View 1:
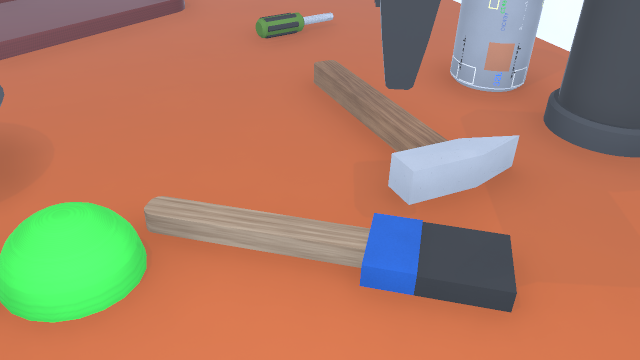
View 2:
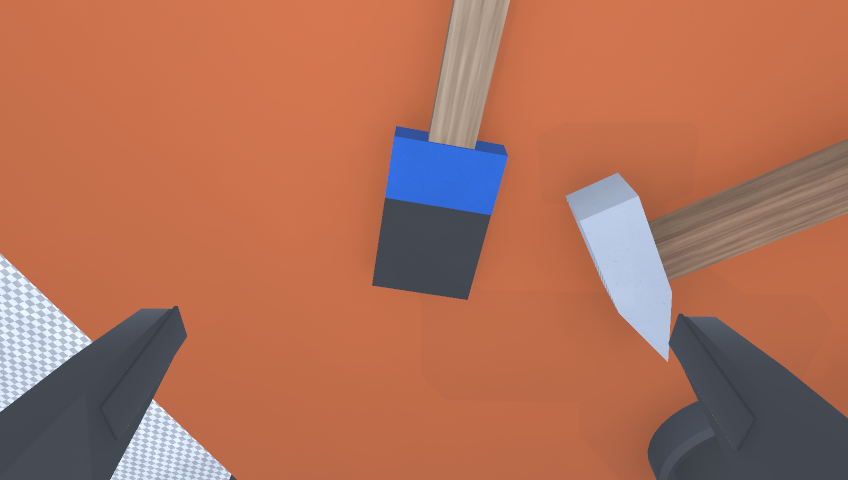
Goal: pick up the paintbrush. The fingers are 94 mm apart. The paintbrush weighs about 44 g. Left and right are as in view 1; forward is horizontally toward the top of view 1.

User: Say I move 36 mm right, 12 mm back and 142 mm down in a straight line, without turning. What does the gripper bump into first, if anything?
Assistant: The table
